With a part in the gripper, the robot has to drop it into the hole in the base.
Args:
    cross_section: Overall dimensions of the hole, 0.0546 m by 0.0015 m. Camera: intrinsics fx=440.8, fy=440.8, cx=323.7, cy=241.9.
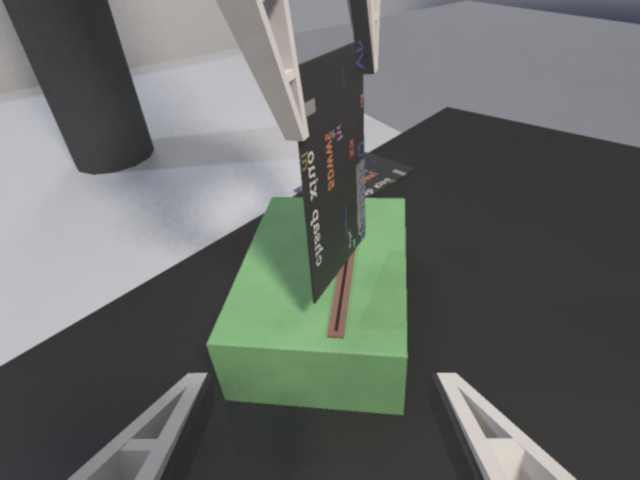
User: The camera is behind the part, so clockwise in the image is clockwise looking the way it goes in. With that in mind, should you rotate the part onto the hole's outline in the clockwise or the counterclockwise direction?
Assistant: Rotate it in the counterclockwise direction.
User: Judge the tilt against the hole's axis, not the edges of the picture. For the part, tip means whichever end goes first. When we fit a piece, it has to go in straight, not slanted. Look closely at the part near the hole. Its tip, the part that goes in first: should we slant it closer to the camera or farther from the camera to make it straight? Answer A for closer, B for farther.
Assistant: B
